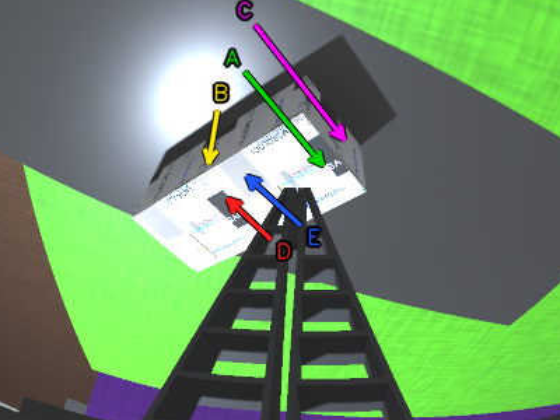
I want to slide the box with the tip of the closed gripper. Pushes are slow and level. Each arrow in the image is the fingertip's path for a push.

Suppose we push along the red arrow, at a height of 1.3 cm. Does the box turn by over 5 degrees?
Yes.
